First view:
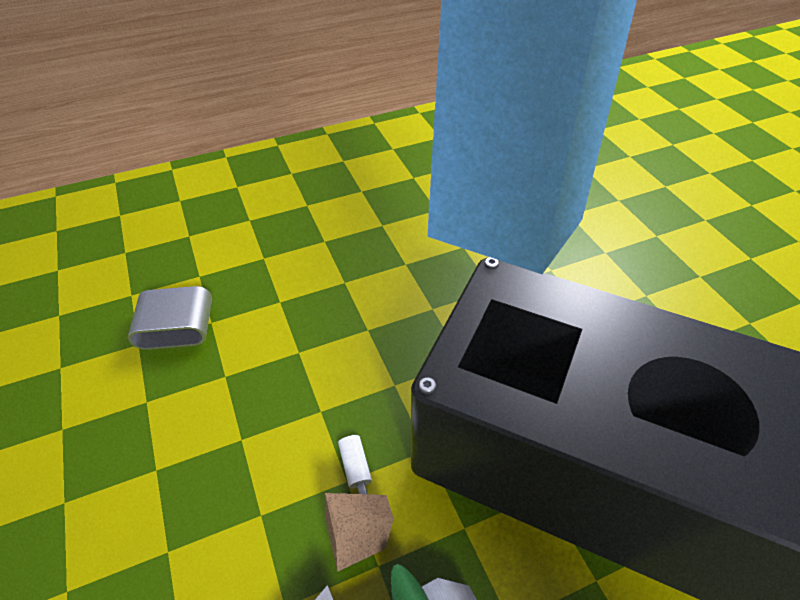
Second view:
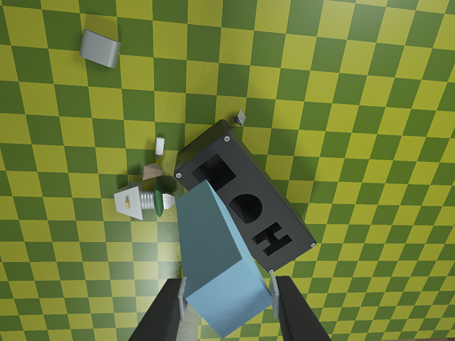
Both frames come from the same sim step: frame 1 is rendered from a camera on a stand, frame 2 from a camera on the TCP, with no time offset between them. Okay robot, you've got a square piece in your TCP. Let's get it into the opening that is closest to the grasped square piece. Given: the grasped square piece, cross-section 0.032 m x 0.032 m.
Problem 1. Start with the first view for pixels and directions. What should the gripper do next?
Swing the square piece's back end 11° towards the camera, pivoting on its tip. Turn it 6° counterclockwise, as seen from its back end. Shift the square piece 11.7 mm right and 9.1 mm away from the camera. Then push it straight in.
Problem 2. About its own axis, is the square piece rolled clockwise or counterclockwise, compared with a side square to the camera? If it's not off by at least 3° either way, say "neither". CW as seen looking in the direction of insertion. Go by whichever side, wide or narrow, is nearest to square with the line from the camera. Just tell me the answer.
clockwise
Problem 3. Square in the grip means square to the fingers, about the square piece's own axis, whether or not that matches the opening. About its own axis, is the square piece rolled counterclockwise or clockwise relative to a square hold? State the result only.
counterclockwise
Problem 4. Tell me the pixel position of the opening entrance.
[521, 347]
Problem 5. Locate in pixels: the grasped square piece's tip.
[507, 228]
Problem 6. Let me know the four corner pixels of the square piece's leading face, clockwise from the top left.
[427, 236], [478, 190], [582, 219], [542, 274]
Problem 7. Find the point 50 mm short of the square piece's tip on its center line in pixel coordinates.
[538, 29]
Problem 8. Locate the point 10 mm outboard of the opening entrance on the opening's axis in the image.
[526, 330]
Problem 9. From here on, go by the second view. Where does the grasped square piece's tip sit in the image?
[201, 203]
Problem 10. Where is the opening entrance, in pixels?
[214, 174]
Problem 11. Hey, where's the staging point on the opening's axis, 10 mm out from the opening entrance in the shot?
[214, 178]
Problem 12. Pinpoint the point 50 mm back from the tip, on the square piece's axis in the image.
[209, 229]
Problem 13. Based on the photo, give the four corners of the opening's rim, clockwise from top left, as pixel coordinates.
[190, 172], [216, 153], [236, 176], [211, 194]
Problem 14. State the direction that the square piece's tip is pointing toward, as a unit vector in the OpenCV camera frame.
[-0.21, -0.27, 0.94]
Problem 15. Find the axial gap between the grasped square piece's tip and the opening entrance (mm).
61.2 mm
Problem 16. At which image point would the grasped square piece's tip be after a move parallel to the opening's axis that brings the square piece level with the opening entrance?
[200, 173]
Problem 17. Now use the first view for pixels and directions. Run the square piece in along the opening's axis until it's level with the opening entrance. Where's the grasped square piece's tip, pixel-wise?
[484, 360]
